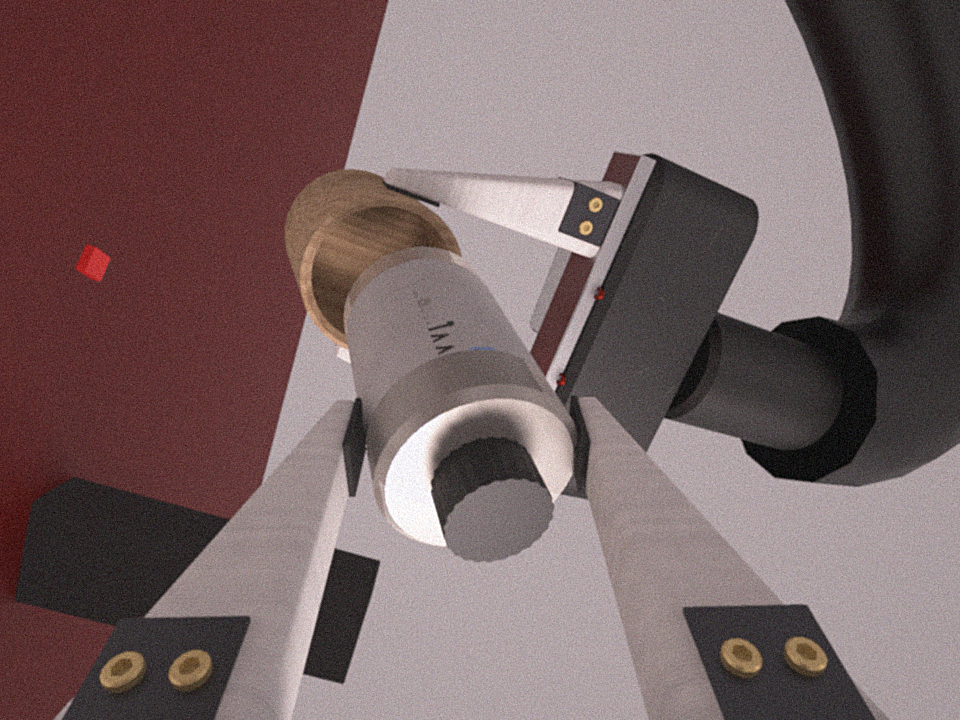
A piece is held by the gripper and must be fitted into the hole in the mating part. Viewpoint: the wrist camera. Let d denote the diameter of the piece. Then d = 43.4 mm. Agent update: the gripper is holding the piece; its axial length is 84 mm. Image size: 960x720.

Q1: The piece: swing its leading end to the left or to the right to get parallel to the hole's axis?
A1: left
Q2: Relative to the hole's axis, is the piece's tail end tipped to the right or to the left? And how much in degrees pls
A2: left, 5.1°
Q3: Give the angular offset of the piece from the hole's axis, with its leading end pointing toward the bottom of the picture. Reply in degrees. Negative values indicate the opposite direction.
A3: -7.2
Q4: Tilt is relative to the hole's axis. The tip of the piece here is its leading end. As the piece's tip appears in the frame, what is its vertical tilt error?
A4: Tip tilted up
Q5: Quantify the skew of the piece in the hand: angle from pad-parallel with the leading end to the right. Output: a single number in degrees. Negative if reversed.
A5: -14.1
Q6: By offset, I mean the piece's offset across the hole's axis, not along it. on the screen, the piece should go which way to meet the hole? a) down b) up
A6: b
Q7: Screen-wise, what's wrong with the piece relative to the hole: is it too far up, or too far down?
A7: It's too far down on the screen.
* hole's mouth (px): [385, 279]
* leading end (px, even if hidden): [417, 312]
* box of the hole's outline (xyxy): [312, 207, 453, 345]
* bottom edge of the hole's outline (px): [390, 345]
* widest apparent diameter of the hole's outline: 143 px
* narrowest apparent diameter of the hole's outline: 136 px
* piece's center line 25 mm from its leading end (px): [434, 356]
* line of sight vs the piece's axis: 29.7°
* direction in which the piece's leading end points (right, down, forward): [-0.27, -0.53, 0.81]
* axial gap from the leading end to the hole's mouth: 14.1 mm
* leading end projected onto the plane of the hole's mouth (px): [405, 297]
